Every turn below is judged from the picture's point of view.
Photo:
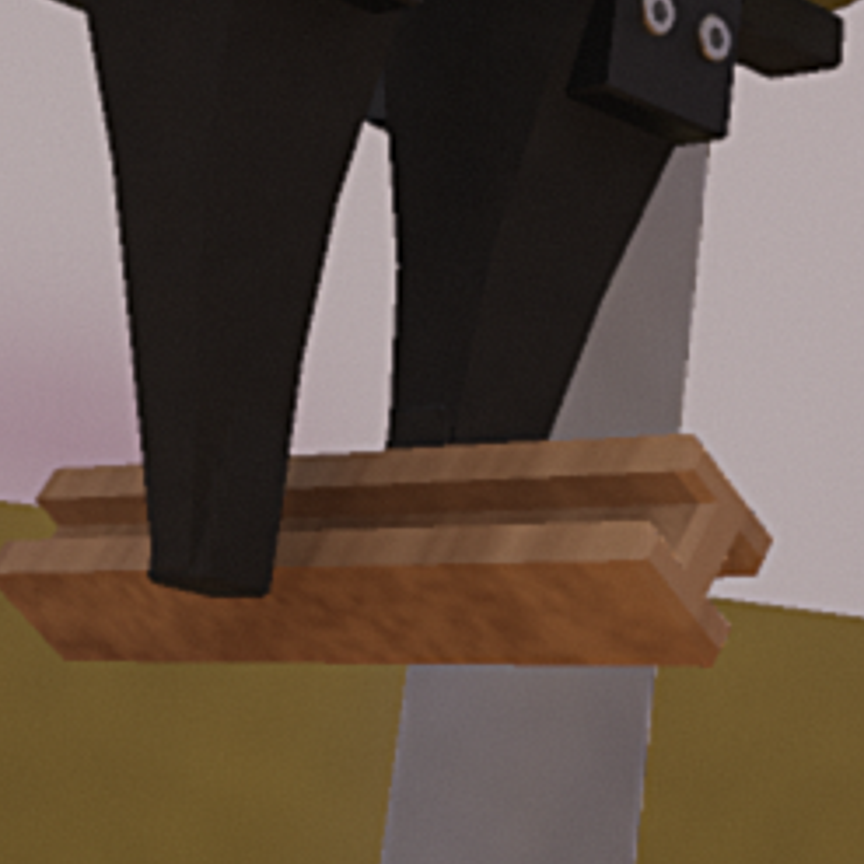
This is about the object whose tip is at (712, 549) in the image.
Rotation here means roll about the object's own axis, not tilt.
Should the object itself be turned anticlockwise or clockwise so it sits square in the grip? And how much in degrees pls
anticlockwise, 29°
